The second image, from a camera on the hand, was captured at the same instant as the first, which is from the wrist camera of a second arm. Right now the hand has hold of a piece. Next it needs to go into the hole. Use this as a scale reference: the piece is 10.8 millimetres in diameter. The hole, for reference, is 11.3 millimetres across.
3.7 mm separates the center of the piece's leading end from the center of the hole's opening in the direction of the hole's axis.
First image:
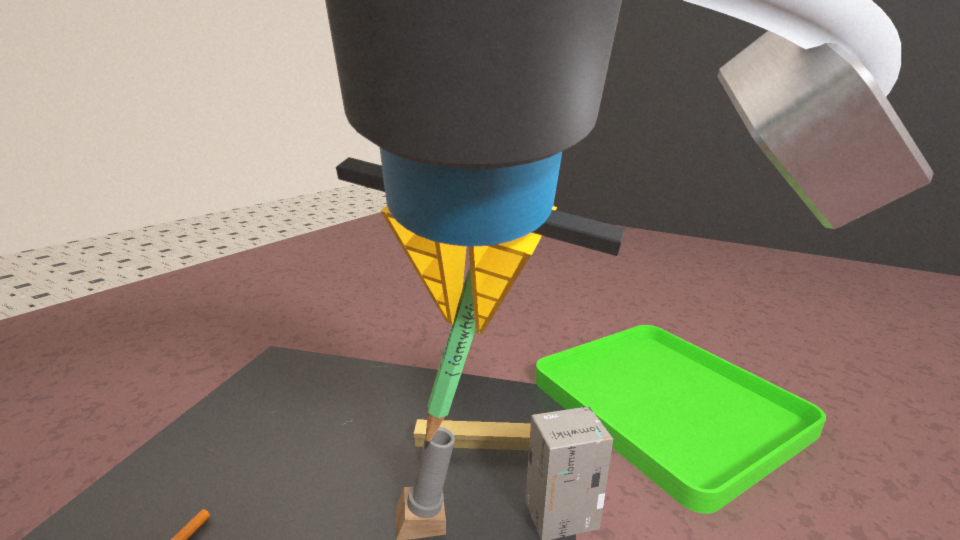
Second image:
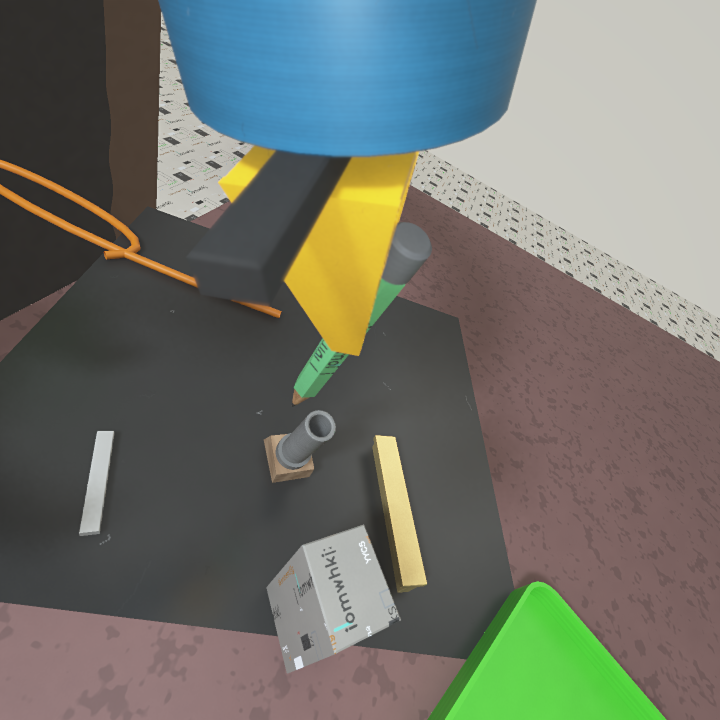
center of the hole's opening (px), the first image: [440, 436]
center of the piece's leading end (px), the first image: [425, 448]
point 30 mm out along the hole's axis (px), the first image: [452, 388]
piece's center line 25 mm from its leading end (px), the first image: [438, 408]
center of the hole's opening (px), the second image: [320, 425]
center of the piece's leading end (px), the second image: [292, 405]
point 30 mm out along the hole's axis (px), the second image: [346, 400]
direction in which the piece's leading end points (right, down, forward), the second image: [-0.38, 0.42, 0.82]
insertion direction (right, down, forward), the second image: [-0.43, 0.46, 0.78]
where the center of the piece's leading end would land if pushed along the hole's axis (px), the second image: [290, 408]
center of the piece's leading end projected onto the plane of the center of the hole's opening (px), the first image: [424, 454]
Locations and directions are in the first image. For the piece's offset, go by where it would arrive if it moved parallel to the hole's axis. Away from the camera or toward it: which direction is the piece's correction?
Away from the camera.
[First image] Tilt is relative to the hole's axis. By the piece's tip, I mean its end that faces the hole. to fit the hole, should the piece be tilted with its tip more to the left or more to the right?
right
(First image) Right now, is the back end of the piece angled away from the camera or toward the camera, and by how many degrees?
Toward the camera, 3 degrees
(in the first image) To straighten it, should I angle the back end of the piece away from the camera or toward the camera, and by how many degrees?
Away from the camera, 3 degrees
